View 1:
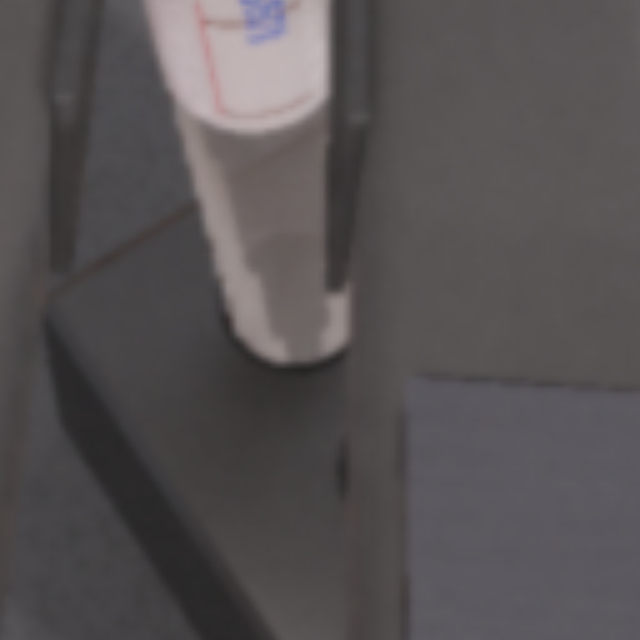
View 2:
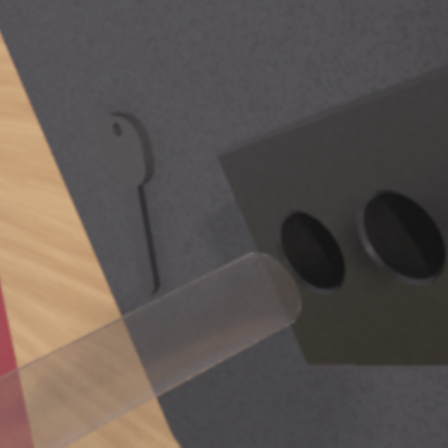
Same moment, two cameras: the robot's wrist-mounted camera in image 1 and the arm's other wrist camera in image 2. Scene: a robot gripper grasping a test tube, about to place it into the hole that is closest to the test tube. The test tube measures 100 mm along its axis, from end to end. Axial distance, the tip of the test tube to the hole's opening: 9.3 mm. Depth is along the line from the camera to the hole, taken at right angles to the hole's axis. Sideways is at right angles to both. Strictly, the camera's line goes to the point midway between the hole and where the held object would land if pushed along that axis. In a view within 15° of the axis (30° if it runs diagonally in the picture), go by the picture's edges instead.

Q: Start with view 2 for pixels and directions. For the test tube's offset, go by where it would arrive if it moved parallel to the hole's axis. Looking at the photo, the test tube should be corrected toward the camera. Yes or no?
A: No
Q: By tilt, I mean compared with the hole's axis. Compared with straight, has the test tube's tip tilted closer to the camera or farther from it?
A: Closer to the camera.
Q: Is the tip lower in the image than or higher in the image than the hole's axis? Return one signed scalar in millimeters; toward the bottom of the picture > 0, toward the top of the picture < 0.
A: 2.2
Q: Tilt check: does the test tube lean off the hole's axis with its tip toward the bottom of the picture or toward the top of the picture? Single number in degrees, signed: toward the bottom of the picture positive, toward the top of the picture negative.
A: -3
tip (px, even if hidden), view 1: (295, 301)
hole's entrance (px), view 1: (295, 298)
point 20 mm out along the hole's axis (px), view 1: (311, 226)
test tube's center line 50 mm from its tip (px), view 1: (252, 39)
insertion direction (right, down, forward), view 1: [-0.02, 0.34, 0.94]
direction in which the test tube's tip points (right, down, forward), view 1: [0.08, 0.37, 0.93]
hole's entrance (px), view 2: (308, 252)
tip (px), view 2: (275, 285)
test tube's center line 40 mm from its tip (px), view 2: (22, 416)
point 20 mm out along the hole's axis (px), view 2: (200, 298)
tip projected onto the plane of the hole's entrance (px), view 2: (324, 263)
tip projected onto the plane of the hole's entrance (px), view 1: (289, 331)
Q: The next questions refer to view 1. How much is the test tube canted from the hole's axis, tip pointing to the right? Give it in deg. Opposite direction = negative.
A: 6
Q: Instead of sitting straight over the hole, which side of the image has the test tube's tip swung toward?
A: Right
